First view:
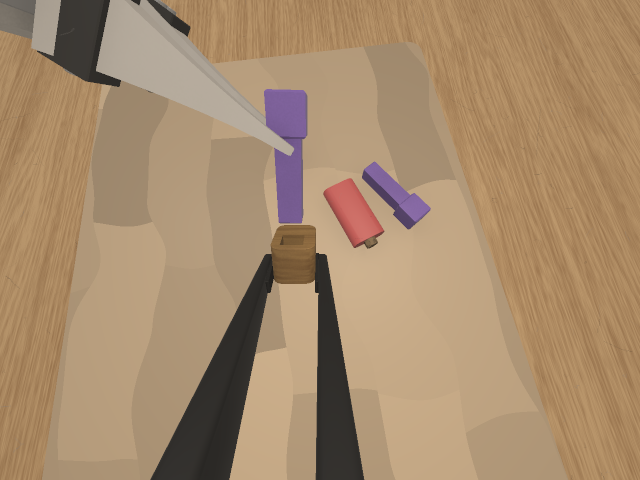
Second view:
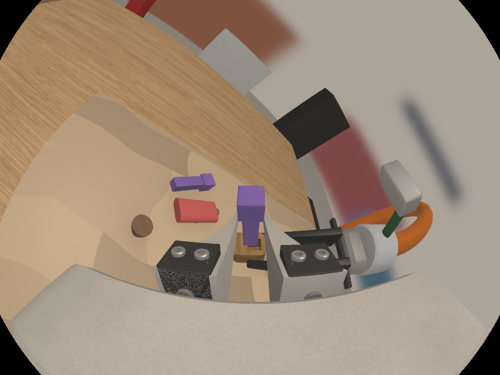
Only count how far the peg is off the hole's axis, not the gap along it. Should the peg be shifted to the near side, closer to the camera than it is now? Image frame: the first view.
Yes
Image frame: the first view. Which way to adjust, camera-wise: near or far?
Near.
